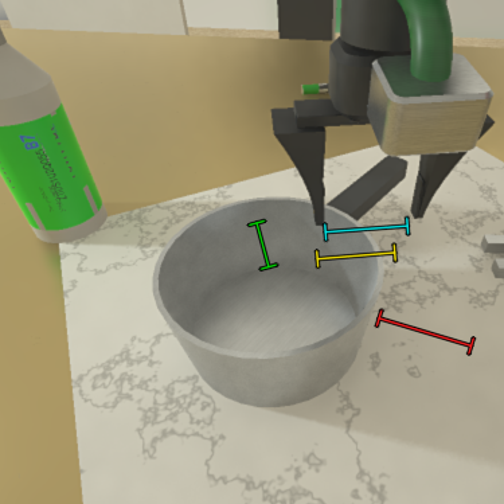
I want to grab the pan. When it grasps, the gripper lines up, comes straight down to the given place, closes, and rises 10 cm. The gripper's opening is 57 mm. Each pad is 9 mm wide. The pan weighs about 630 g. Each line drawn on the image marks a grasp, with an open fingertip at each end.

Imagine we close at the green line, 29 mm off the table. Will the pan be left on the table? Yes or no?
No
